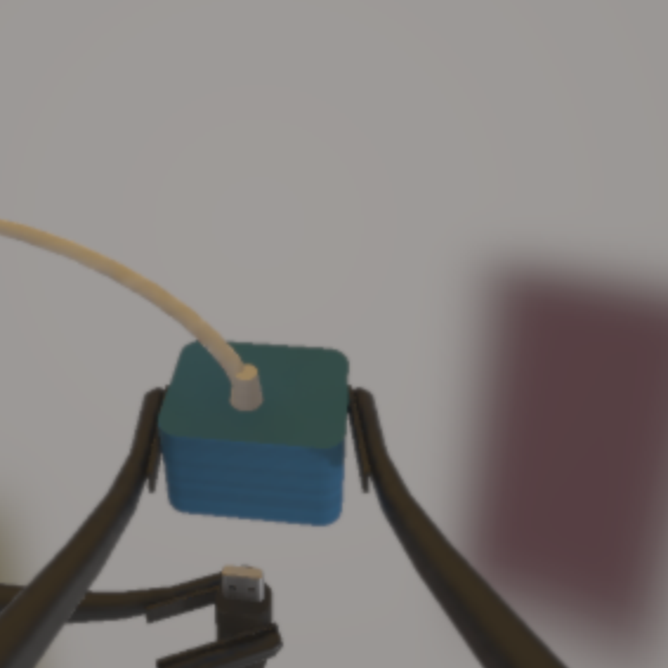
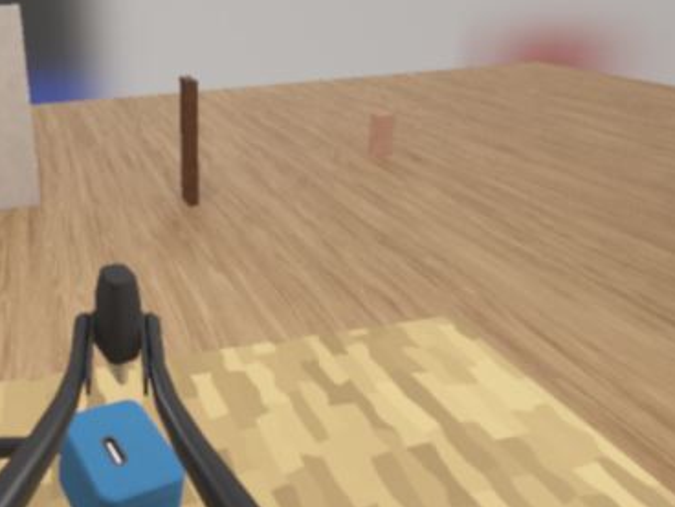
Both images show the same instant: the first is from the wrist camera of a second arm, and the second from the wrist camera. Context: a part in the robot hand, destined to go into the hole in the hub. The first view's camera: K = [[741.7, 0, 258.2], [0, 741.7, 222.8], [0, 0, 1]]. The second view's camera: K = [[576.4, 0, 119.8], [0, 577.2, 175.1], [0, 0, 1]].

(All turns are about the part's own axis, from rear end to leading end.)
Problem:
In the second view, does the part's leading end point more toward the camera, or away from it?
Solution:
away

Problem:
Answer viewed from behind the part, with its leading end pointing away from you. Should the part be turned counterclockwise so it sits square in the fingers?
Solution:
no

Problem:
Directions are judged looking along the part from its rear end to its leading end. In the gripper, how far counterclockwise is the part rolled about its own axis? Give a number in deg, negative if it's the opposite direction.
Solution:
25.7

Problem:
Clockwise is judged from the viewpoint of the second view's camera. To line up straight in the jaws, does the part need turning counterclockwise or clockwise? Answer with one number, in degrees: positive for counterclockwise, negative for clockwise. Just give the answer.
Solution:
-25.7
